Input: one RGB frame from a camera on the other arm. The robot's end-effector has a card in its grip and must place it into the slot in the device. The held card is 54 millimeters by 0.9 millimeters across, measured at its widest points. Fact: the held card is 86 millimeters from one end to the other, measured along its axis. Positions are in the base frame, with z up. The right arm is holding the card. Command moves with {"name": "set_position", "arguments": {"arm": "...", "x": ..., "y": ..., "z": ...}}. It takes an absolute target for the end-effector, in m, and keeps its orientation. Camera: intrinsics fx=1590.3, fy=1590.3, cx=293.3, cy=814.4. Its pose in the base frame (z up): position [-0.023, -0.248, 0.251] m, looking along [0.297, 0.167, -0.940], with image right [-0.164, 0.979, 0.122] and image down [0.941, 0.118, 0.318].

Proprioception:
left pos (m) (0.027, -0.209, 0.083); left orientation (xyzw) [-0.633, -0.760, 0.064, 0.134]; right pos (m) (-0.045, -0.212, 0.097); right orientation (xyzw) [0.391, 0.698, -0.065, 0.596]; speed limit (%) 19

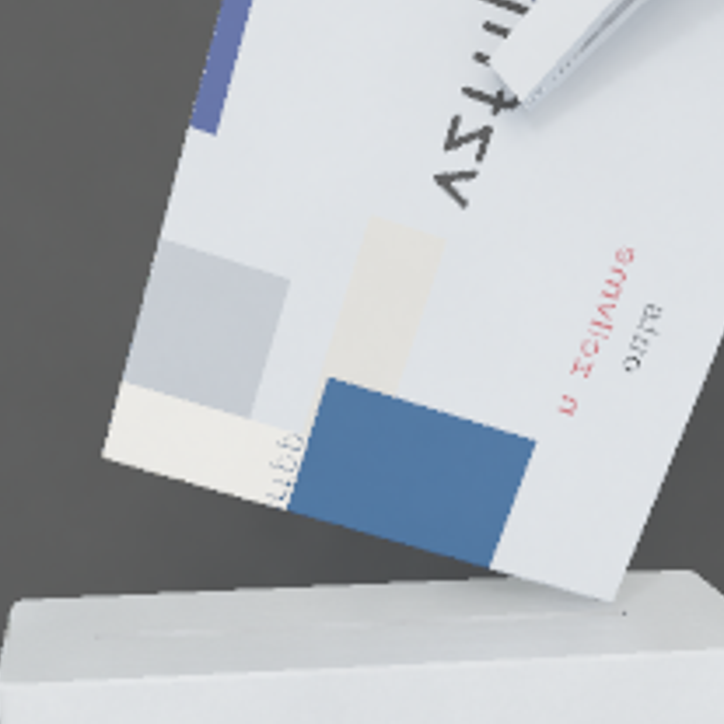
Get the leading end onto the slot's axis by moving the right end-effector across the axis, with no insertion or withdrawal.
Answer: {"name": "set_position", "arguments": {"arm": "right", "x": -0.045, "y": -0.212, "z": 0.097}}
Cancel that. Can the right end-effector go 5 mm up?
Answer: {"name": "set_position", "arguments": {"arm": "right", "x": -0.045, "y": -0.212, "z": 0.102}}
